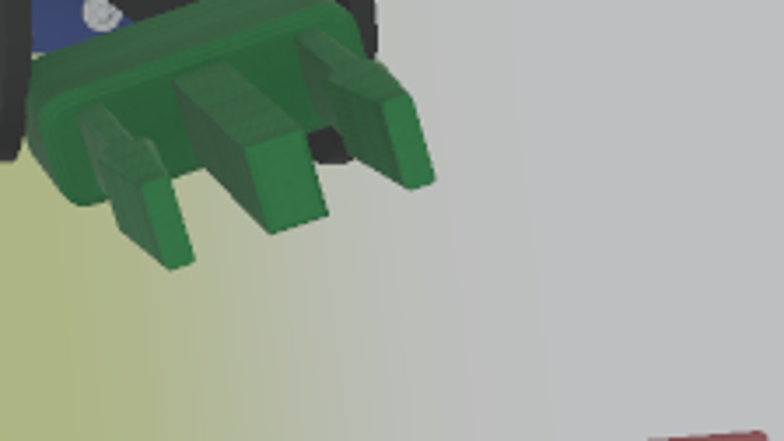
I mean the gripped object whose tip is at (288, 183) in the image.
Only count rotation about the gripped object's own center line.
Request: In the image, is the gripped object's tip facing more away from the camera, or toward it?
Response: Toward
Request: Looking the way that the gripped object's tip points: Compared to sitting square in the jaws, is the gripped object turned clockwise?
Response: Yes
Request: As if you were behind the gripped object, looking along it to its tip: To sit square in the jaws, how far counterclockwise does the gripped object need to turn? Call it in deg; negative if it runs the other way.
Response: 20
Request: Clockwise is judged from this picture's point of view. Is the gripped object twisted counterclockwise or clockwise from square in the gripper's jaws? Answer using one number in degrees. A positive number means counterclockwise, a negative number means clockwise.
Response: 20
